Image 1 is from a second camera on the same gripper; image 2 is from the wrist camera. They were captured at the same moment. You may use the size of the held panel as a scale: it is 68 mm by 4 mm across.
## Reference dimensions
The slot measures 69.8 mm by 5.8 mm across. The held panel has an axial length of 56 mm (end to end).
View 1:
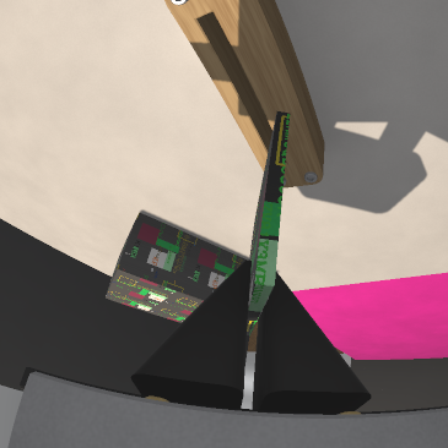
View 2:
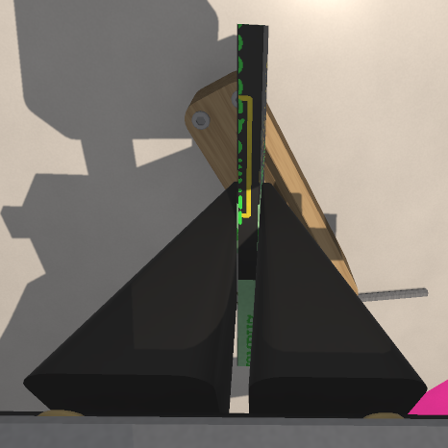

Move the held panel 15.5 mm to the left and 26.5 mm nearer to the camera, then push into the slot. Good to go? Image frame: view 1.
No. Tilt the held panel's tail end 4° to the left and 2° nearer to the camera, pivoting on its leading end. Roll it 29° anticlockwise, as seen from its tail end. Then make that move, and push it straight in.
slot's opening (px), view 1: (248, 98)
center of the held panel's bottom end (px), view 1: (267, 179)
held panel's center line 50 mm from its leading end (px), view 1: (253, 301)
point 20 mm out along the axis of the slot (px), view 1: (235, 129)
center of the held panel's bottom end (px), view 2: (258, 149)
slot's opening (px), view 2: (291, 213)
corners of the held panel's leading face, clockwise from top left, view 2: (253, 24), (268, 25), (262, 247), (250, 247)
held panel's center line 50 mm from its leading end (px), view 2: (249, 215)
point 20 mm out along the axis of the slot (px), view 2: (297, 240)
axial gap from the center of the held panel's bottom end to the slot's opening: 12.4 mm
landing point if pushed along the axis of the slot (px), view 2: (257, 137)
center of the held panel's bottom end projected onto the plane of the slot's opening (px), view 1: (272, 159)
